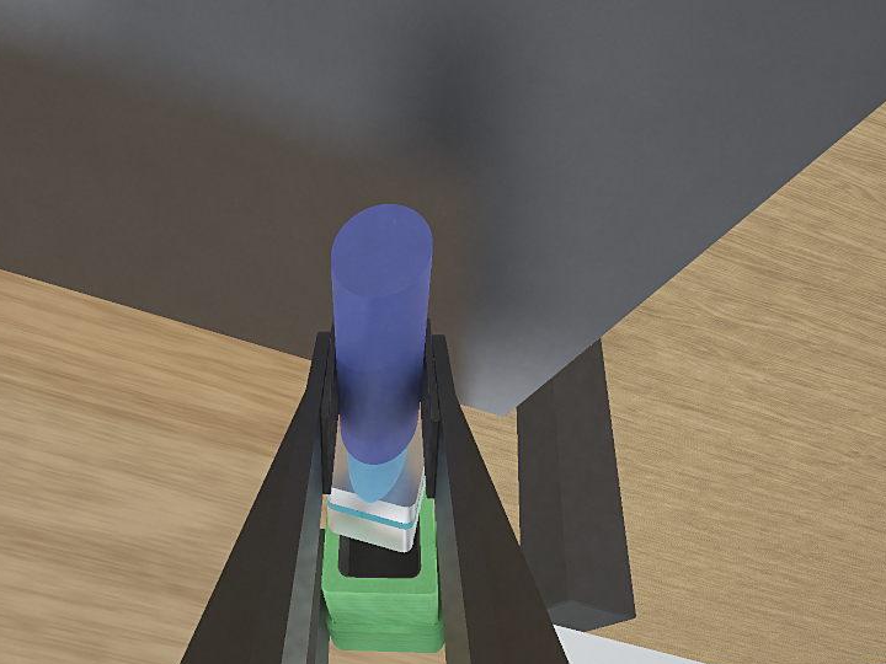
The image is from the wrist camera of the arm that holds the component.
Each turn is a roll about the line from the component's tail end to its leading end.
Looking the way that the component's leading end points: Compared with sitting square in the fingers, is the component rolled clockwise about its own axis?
Yes

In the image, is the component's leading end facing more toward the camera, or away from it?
Away

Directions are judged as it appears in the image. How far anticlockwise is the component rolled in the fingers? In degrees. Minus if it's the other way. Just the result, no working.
-13.3
